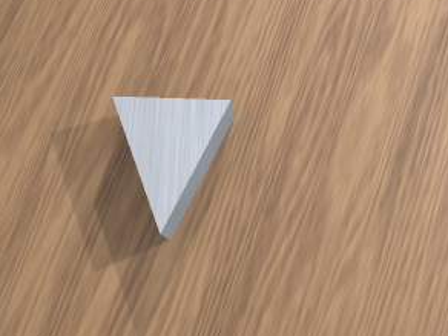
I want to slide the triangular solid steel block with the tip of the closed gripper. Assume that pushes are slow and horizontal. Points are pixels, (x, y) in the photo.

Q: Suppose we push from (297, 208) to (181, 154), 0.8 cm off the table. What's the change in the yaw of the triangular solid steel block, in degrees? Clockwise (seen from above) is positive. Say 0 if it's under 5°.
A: 0

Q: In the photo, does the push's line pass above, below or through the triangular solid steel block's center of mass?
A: Through it

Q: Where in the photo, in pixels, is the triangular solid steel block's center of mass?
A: (172, 148)

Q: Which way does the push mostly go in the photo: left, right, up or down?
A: left
